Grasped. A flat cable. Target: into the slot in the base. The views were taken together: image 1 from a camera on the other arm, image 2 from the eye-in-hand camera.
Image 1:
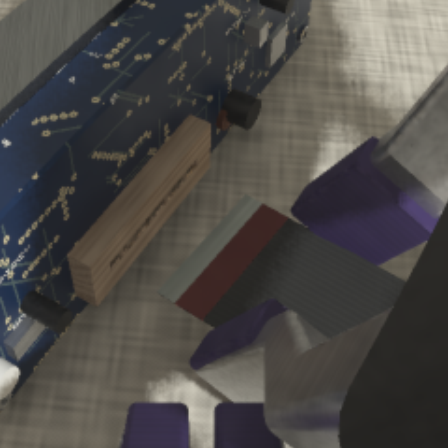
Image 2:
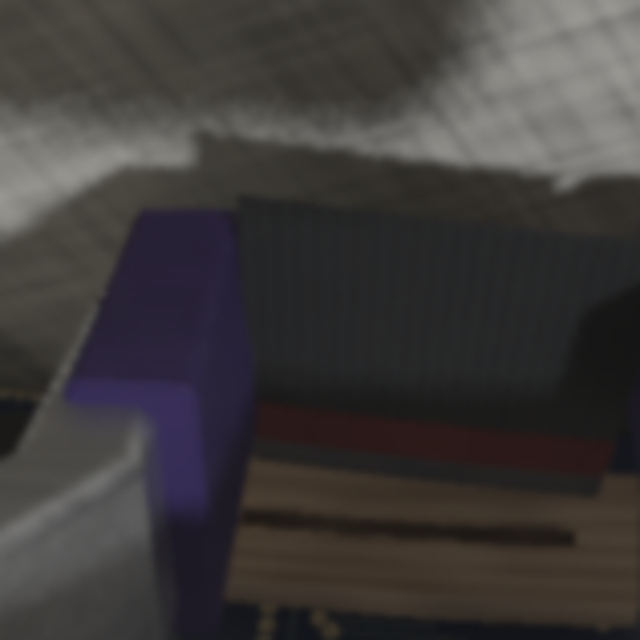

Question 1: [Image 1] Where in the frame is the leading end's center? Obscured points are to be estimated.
(203, 241)
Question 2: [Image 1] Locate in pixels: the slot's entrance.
(155, 212)
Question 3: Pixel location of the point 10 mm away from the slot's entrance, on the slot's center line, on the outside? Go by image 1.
(199, 233)
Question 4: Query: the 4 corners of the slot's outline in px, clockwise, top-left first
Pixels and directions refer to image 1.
(196, 160), (196, 166), (111, 268), (111, 263)
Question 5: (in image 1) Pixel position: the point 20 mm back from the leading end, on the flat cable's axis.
(294, 293)
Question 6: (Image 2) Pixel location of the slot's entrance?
(407, 528)
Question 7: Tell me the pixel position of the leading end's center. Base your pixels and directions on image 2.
(425, 479)
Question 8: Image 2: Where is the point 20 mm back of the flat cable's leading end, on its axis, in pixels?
(441, 355)
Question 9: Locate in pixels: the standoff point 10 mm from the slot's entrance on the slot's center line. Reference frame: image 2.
(404, 478)
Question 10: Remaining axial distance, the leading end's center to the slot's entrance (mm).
12 mm
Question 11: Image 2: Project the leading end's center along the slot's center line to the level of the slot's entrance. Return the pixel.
(427, 539)
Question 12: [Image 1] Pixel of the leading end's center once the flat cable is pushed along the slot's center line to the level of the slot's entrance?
(150, 215)
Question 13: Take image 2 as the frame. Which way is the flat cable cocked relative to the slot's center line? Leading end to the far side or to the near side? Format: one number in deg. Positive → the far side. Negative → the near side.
+1
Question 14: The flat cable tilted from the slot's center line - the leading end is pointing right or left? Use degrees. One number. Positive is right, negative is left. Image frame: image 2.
-4
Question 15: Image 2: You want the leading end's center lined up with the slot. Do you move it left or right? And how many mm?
2 mm left
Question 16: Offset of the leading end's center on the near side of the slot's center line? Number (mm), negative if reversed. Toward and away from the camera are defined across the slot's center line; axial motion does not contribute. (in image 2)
+1
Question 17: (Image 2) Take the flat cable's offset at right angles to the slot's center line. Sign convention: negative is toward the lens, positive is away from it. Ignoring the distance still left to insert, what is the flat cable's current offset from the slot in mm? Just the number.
-1
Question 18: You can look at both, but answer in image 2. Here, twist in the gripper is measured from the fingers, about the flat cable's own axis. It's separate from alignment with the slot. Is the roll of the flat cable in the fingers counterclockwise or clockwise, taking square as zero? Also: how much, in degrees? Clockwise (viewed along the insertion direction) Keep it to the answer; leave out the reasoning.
5 degrees clockwise
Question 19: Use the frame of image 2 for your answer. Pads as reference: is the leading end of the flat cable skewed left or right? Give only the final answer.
left
